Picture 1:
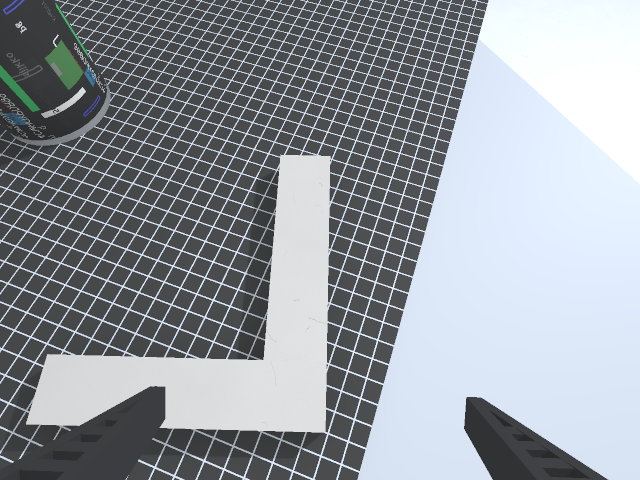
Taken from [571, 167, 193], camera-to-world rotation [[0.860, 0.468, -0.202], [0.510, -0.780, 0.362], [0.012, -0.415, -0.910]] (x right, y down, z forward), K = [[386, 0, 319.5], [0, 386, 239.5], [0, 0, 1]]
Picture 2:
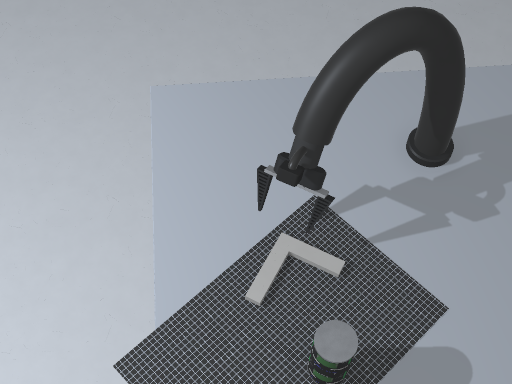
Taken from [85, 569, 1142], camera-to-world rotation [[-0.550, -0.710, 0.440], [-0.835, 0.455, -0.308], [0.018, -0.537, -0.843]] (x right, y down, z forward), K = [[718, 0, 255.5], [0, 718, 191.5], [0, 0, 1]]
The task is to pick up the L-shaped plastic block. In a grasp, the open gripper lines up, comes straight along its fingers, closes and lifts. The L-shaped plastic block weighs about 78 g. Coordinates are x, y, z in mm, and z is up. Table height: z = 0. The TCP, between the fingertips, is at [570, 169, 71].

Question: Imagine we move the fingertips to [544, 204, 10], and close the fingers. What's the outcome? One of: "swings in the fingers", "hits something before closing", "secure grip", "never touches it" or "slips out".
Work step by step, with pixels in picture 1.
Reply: Open fingertips: [213, 309] and [395, 315]
Their height above the table: 10 mm
Way in: clear.
The fingers overlap it by 6 mm from their tips.
Width at the pads: 27 mm
Once gripped, the pads press on it head-on.
Weight: about 78 g
Center of mass: [245, 320]
The pads can hold that.
Answer: secure grip

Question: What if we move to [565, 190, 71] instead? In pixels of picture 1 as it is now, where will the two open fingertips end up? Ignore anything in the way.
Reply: [195, 332] and [474, 341]

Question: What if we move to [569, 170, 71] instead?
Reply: [161, 399] and [460, 409]
